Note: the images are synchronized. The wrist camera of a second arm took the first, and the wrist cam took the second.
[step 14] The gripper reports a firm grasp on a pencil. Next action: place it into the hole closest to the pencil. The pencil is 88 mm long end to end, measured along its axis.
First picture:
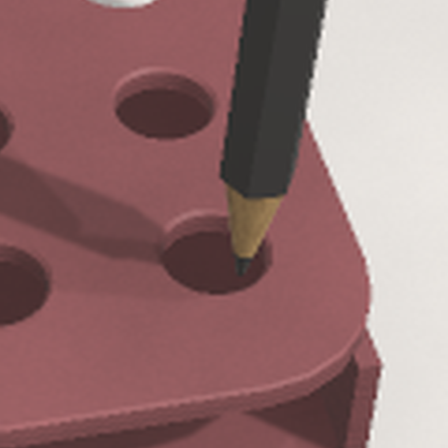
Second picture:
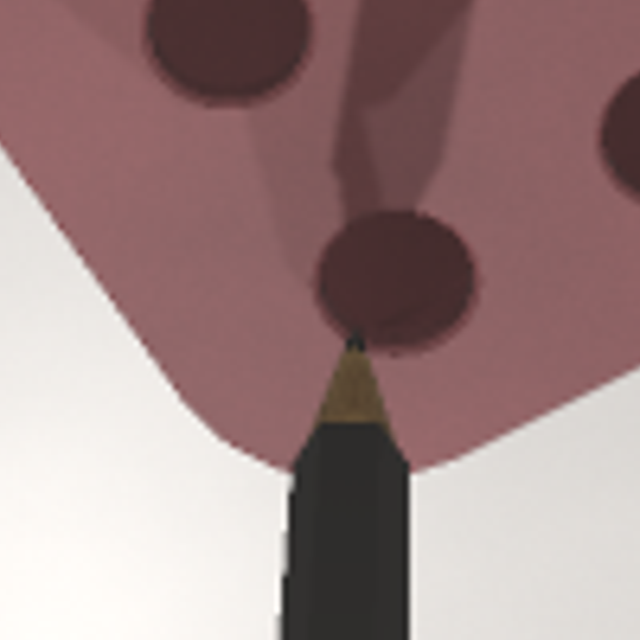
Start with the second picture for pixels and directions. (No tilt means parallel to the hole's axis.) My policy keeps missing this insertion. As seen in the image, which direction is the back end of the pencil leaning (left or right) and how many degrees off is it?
Left, 2 degrees
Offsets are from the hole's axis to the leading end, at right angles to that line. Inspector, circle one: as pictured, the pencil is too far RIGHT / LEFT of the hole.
Left
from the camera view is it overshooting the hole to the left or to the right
to the left
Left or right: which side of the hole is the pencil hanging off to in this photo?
left
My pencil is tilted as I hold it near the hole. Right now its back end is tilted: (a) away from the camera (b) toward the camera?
a
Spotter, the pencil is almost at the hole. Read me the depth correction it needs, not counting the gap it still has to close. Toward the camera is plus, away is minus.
+4.1 mm
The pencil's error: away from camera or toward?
Away from the camera.
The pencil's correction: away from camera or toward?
Toward the camera.
